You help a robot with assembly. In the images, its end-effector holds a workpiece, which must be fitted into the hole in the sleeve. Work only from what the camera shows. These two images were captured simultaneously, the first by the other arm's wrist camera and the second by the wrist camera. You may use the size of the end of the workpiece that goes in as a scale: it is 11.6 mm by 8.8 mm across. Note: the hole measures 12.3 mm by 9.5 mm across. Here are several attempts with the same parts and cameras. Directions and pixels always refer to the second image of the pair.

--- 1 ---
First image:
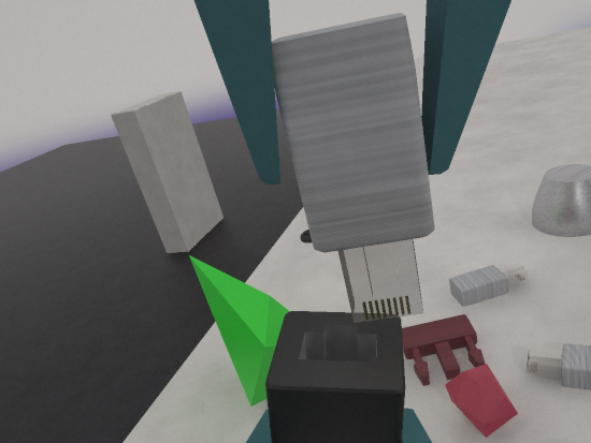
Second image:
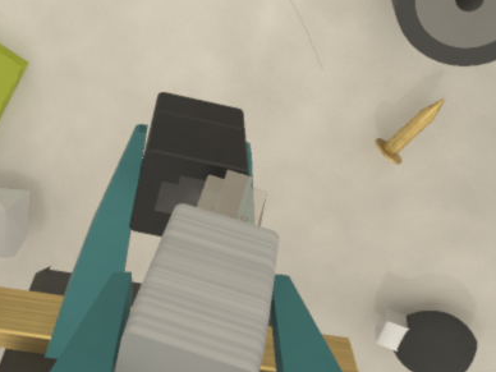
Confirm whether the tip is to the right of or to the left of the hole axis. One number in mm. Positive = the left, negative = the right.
-9.1

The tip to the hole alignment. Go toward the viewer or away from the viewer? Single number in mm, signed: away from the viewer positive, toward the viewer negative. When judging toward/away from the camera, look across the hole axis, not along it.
4.1
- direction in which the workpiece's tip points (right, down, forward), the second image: [0.20, -0.34, 0.92]

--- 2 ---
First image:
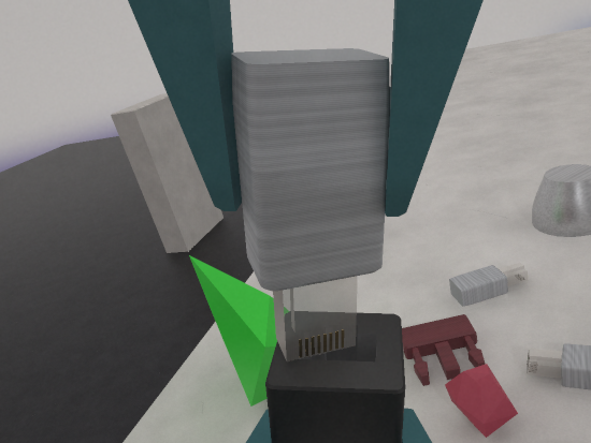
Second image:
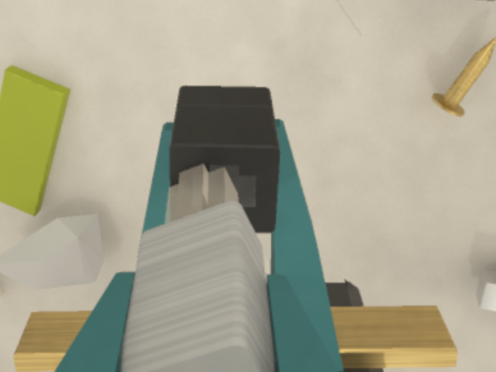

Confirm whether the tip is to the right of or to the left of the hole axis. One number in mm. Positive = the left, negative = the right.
3.9

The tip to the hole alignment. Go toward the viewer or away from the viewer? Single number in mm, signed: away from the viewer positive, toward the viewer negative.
0.3
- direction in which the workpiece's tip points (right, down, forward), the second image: [0.02, -0.40, 0.92]

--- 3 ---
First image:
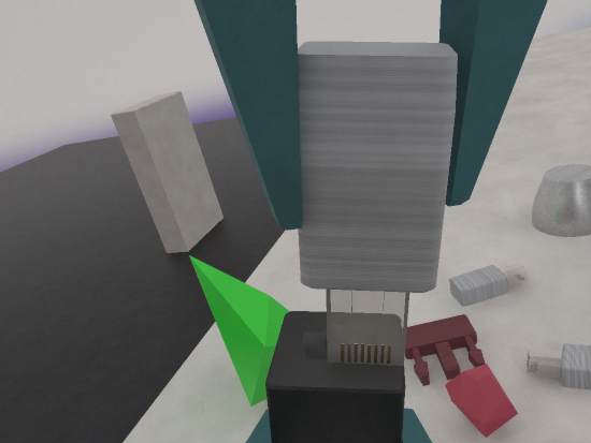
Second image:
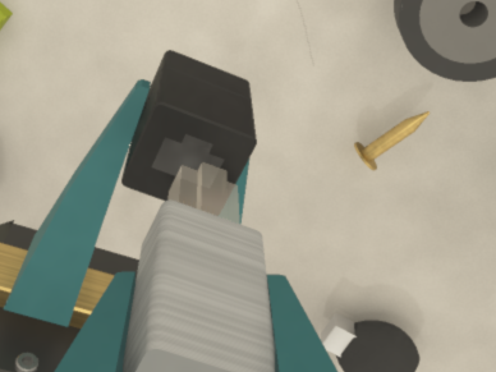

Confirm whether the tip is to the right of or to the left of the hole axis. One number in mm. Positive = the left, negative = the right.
-3.2

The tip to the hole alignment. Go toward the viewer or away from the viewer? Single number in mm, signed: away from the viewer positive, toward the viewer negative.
-4.3
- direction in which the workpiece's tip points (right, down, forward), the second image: [0.02, -0.42, 0.91]

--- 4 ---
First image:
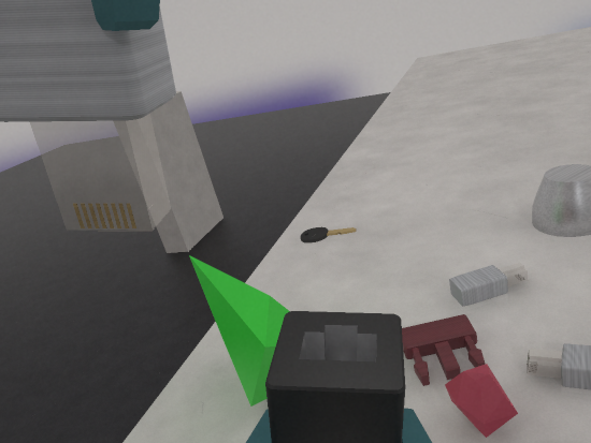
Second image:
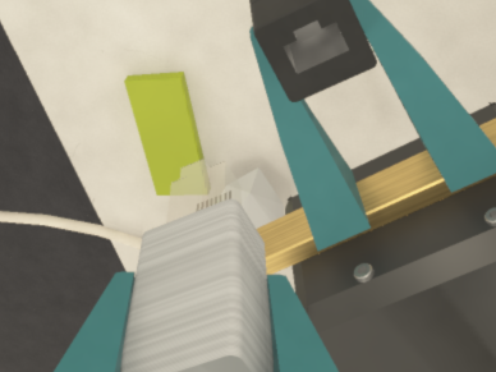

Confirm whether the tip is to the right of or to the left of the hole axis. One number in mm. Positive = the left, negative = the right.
25.8

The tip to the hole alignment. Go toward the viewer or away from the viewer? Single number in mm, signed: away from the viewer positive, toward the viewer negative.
-14.3
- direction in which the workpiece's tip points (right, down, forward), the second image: [0.03, -0.45, 0.89]
